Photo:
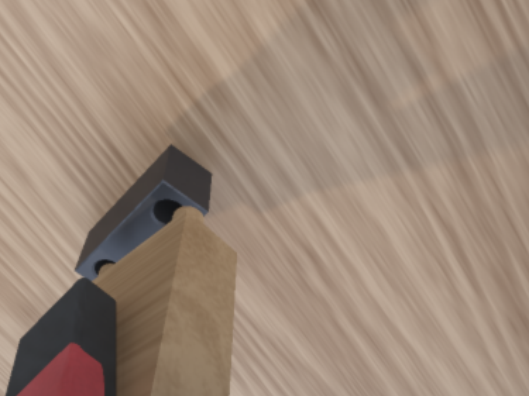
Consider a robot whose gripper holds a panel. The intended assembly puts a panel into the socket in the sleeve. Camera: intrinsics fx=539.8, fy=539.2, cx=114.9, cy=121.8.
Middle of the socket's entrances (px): (136, 244)
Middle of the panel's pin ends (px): (149, 246)
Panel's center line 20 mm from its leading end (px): (132, 309)
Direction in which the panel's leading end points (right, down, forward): [0.23, -0.45, 0.86]
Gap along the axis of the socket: 7 mm
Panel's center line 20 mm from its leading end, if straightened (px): (134, 311)
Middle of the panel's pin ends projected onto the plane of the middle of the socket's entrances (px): (153, 228)

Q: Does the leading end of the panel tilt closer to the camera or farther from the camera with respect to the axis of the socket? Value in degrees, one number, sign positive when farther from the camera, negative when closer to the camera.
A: 0.9

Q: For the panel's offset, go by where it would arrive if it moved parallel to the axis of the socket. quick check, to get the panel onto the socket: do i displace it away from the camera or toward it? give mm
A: away from the camera, 6 mm

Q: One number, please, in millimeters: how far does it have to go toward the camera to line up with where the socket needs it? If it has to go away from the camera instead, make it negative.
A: -6 mm

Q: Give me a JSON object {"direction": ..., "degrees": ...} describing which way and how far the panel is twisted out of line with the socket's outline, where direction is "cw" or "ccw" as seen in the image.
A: {"direction": "cw", "degrees": 5.8}

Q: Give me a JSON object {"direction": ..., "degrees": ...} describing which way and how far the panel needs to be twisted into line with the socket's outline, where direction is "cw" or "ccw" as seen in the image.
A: {"direction": "ccw", "degrees": 5.8}

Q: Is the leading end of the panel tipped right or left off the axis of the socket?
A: Right

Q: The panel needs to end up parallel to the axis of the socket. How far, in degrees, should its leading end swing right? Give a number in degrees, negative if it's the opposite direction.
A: -1.8

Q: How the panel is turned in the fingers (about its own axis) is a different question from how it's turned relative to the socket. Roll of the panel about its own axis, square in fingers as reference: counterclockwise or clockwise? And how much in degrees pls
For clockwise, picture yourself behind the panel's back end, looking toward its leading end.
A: 0.0°

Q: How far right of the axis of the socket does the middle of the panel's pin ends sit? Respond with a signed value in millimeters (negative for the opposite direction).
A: 3

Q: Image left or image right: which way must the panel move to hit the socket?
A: Image left
